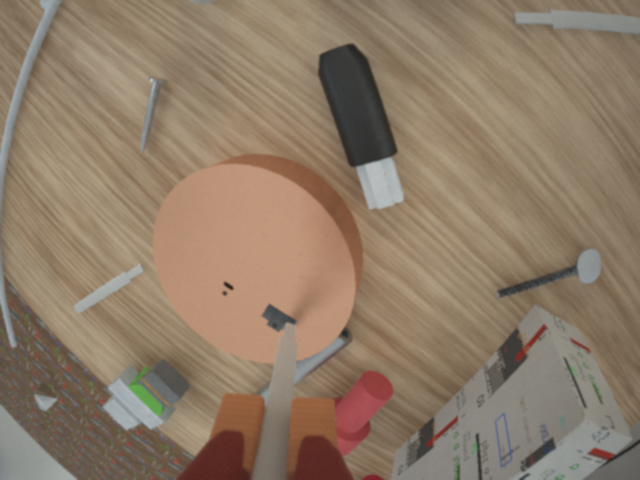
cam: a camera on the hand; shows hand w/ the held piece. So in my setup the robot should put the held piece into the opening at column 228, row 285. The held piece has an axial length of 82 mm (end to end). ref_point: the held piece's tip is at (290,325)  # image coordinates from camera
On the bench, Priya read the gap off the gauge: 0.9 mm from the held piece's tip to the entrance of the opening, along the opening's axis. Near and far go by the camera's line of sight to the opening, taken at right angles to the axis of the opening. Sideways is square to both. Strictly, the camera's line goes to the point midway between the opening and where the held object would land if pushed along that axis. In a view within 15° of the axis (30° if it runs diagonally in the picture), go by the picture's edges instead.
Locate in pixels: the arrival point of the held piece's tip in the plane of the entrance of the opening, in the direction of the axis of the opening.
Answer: (291,324)
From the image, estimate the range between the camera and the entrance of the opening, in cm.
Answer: 13.6 cm
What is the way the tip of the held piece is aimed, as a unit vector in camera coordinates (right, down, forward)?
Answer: [-0.01, -0.15, 0.99]
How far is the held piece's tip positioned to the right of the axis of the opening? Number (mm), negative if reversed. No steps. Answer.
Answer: 26.8
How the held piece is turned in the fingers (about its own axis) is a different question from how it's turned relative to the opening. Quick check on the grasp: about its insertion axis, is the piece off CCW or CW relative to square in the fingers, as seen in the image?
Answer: CW
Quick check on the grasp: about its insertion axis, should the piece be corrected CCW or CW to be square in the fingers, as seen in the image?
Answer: CCW
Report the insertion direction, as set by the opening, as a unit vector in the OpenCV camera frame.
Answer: [0.25, -0.36, 0.90]
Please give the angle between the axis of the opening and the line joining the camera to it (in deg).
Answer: 41
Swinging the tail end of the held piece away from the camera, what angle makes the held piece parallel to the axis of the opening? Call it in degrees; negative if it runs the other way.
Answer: 19
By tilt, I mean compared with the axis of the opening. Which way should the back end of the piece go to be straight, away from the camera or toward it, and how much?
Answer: Away from the camera, 19 degrees.
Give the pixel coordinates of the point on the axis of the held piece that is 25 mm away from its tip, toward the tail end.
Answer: (286,357)
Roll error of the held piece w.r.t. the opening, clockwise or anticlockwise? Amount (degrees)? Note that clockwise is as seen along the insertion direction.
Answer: Unclear from this view: somewhere between 18° clockwise and 10° anticlockwise. A closer look or another angle would help.
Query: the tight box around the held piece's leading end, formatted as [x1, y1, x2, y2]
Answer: [285, 322, 296, 329]
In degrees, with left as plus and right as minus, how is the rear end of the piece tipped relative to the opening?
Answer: -5°
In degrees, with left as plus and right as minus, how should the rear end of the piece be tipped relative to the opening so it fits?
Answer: +5°
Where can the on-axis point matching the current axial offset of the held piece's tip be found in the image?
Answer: (227,287)
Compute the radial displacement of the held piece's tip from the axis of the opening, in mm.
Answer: 27.0
